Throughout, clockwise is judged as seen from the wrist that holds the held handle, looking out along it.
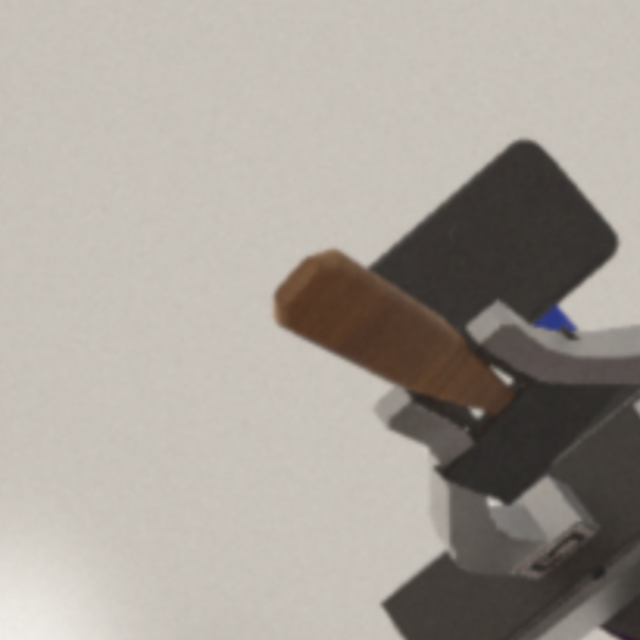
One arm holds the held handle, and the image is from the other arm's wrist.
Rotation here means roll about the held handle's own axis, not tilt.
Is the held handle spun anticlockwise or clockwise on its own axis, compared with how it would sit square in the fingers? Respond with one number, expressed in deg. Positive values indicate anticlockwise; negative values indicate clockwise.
-8

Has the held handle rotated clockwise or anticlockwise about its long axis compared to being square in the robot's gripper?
clockwise
